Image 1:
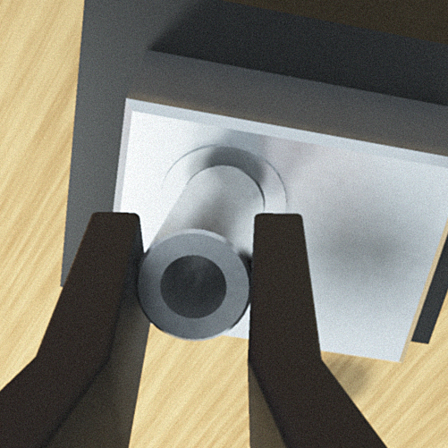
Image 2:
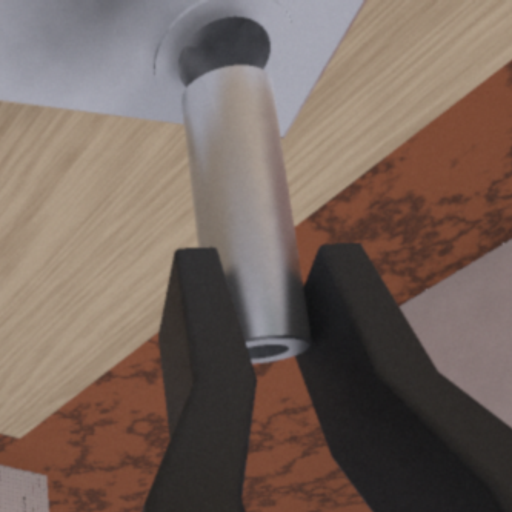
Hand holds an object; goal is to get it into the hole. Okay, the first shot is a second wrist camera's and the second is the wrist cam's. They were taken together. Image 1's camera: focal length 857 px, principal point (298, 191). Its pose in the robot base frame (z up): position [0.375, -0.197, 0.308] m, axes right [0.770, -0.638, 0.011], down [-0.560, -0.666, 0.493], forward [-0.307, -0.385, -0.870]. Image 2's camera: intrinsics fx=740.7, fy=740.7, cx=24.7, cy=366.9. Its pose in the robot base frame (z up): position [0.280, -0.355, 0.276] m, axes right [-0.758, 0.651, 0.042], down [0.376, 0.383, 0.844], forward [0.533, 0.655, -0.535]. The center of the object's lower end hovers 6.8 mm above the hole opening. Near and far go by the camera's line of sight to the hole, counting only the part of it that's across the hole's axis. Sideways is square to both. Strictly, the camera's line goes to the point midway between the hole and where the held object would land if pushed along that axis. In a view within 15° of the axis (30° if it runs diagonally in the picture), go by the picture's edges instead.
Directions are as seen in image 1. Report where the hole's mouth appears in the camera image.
(223, 202)
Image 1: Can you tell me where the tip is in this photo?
(221, 207)
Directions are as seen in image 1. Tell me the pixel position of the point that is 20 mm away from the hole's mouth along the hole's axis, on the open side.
(216, 255)
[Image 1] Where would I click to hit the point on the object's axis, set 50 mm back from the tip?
(194, 283)
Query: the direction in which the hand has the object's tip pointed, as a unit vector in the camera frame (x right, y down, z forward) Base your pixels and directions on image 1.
[-0.01, -0.20, 0.98]
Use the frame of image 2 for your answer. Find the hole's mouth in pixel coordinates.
(223, 59)
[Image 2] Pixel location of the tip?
(226, 94)
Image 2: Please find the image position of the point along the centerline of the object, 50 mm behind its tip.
(259, 342)
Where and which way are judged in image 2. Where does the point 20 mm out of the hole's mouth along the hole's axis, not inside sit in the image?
(244, 128)
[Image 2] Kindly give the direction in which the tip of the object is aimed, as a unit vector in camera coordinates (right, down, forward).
[-0.05, -0.97, 0.25]
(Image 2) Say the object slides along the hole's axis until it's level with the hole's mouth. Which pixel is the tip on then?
(219, 71)
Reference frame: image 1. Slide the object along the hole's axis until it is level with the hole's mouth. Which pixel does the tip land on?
(223, 190)
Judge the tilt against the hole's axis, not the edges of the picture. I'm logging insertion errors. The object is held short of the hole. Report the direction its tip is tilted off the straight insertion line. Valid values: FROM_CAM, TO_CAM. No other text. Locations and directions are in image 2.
TO_CAM
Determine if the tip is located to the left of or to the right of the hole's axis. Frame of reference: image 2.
left
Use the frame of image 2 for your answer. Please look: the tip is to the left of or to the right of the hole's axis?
left
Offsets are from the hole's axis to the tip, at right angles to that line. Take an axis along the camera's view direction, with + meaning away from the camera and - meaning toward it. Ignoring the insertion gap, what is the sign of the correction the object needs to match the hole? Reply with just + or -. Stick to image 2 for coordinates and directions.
-
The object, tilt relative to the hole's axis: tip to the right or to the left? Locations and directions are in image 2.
right
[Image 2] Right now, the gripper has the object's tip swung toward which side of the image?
Right
